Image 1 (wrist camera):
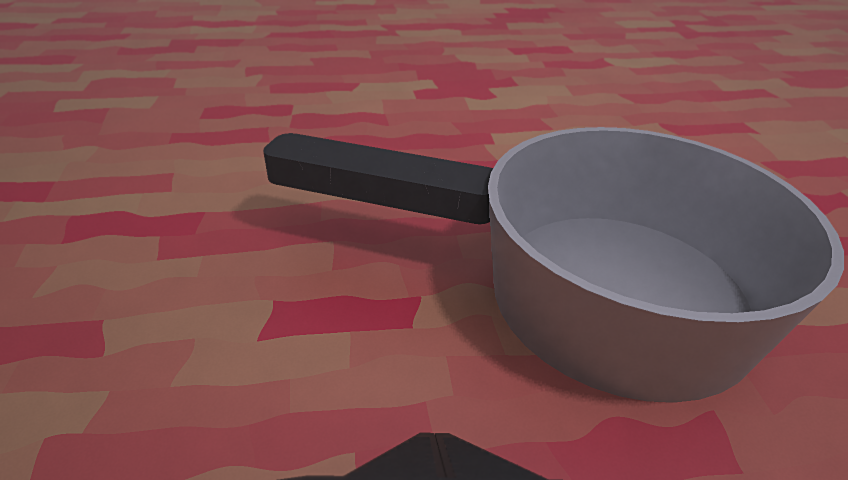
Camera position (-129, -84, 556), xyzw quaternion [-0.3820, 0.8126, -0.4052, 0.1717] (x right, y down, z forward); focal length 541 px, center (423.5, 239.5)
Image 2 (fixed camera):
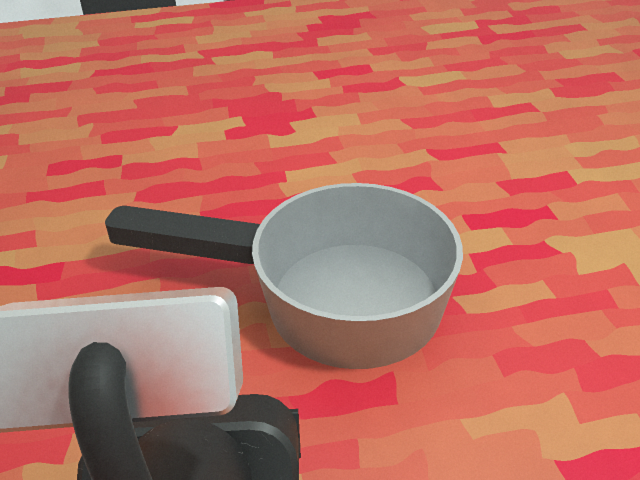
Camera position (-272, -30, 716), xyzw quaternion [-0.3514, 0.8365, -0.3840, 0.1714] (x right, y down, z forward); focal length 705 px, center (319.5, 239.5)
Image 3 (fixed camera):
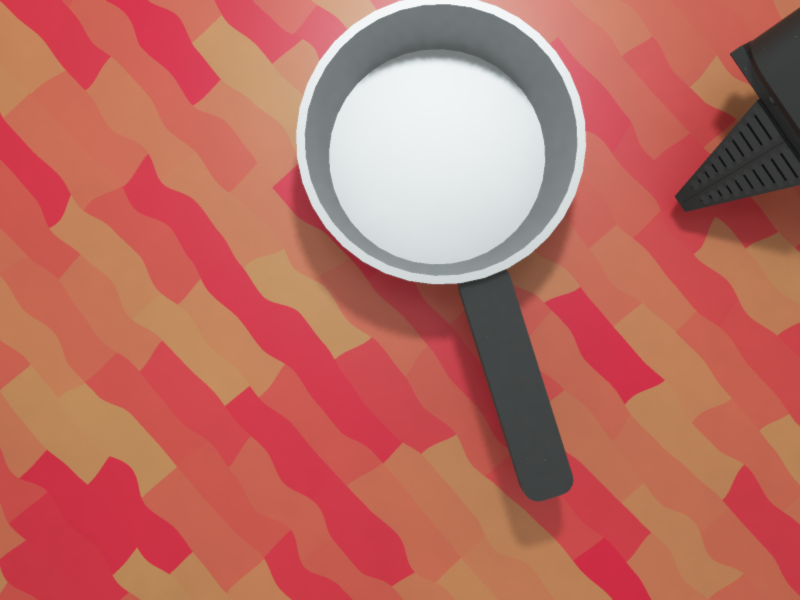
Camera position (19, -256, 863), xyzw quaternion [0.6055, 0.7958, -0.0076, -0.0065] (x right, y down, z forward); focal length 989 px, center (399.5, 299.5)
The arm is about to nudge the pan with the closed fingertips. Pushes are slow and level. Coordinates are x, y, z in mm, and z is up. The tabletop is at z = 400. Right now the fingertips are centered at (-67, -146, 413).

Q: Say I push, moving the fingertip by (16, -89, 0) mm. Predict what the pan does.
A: It slides along with almost no turn.

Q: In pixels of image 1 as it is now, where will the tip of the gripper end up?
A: (578, 287)
